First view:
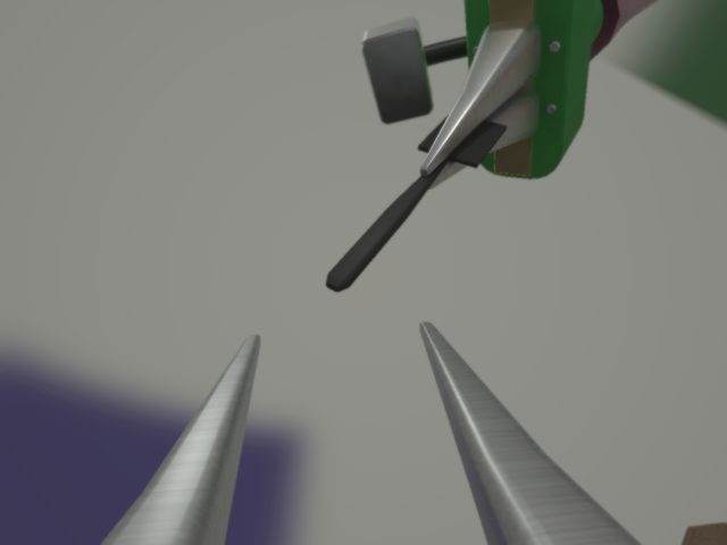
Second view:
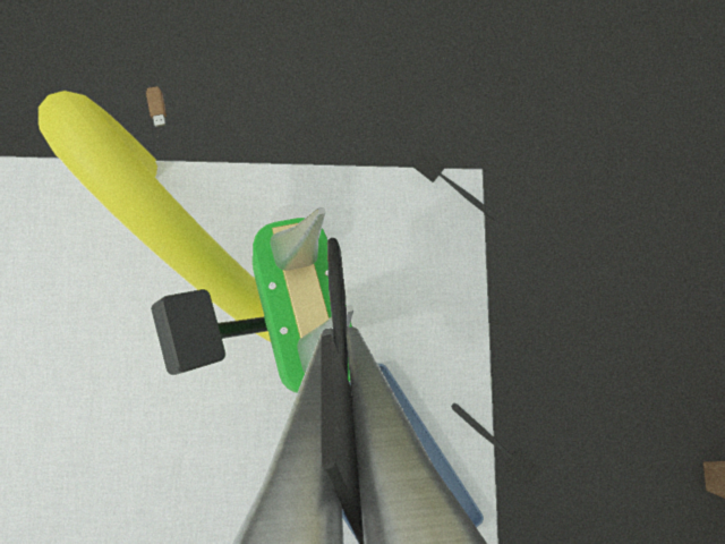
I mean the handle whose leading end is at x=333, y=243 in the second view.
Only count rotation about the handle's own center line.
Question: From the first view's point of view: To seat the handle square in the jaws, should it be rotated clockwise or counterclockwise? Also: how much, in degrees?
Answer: 14 degrees counterclockwise
